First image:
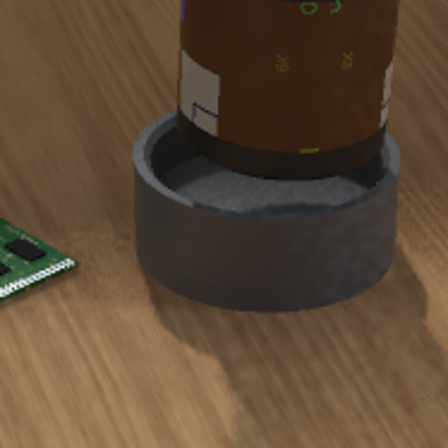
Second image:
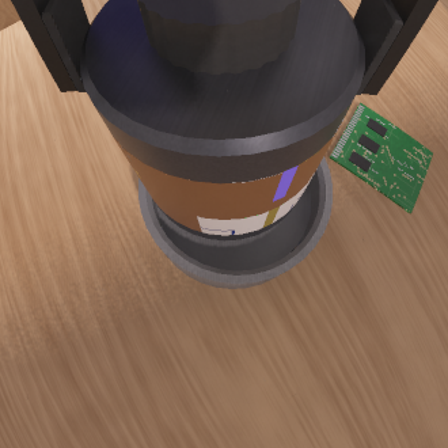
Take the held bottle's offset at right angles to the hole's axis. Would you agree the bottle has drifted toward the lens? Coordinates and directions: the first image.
Yes
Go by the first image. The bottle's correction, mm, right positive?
-4.0 mm
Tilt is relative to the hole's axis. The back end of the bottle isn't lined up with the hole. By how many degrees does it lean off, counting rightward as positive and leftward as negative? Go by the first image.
+3°
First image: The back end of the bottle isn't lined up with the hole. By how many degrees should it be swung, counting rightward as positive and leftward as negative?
-3°
